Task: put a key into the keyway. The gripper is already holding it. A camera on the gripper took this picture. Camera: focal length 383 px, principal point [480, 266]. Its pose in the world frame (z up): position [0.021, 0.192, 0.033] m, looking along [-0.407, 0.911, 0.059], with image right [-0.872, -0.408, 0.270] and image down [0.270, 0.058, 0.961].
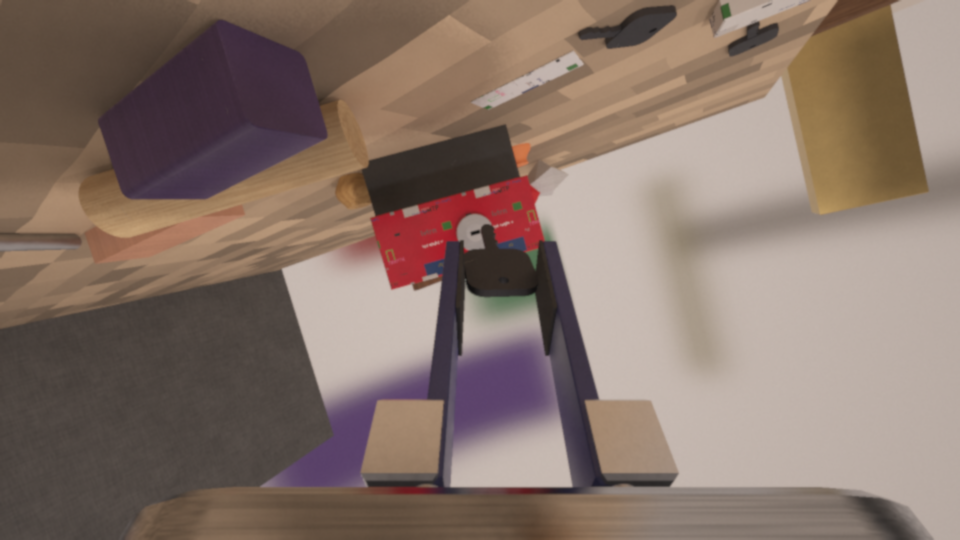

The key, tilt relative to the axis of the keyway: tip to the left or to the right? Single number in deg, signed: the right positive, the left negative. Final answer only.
-4

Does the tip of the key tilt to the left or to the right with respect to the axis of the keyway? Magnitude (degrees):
4° left

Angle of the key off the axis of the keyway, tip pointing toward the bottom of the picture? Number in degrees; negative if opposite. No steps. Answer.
-33

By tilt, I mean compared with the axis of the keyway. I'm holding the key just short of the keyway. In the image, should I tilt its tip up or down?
Down

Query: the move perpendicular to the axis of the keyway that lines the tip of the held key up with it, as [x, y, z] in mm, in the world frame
[0.3, 0.1, -1.0]

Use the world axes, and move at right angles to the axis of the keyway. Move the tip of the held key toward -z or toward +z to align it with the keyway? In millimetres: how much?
1 mm -z

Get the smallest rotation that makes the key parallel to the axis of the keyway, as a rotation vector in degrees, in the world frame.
[31, 12, -5]

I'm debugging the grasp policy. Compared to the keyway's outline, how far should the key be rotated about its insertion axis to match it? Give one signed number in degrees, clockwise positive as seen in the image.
-17°

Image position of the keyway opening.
[475, 232]

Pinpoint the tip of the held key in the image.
[486, 226]

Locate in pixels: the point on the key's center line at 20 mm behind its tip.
[493, 249]

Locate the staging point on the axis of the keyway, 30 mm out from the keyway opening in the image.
[477, 230]

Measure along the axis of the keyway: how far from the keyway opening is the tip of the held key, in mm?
Unclear from nearly end-on: roughly 63 to 90 mm. A side view would settle it.

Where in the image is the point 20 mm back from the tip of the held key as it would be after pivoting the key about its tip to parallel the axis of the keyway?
[490, 223]

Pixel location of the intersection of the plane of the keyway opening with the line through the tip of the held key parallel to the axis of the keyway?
[476, 233]
